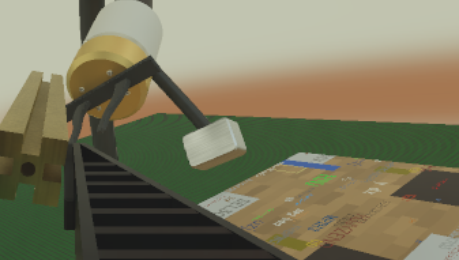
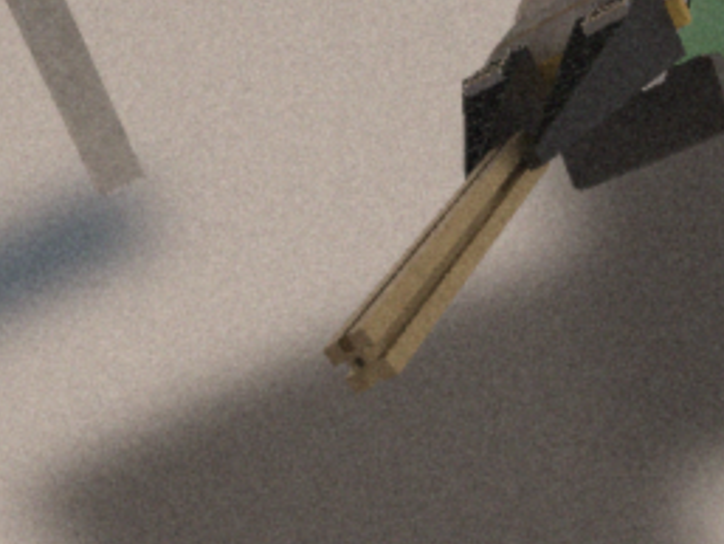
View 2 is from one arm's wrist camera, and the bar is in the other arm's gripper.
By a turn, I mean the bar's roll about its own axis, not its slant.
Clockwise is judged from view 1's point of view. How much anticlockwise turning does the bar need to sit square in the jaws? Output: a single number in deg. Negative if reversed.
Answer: 9
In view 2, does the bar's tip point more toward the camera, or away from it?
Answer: toward
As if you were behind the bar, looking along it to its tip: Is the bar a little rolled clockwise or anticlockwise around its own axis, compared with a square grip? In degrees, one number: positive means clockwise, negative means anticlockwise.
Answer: 9
